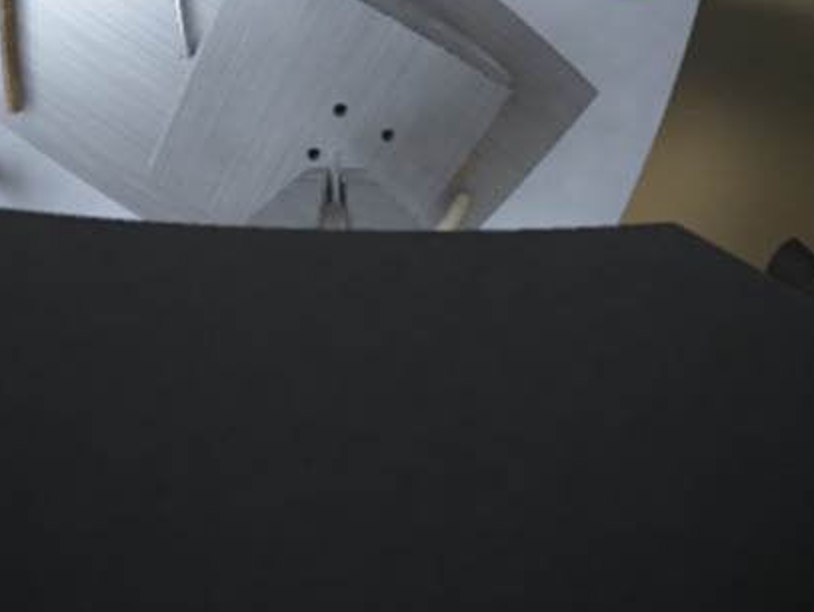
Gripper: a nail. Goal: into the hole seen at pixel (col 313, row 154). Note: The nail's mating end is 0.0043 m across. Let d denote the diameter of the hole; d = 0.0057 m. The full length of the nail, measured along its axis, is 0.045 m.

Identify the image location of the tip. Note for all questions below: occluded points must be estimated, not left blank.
[335, 145]
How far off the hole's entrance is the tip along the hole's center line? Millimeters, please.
8 mm
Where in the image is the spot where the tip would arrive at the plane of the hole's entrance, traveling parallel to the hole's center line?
[335, 136]
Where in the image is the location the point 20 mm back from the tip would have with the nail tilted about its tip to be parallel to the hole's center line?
[334, 172]
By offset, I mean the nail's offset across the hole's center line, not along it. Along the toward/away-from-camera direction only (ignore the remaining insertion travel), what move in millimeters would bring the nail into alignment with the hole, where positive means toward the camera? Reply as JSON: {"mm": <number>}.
{"mm": -8}
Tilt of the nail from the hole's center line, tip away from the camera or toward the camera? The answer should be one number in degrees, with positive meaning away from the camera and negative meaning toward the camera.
-1
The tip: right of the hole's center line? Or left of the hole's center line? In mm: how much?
right, 8 mm
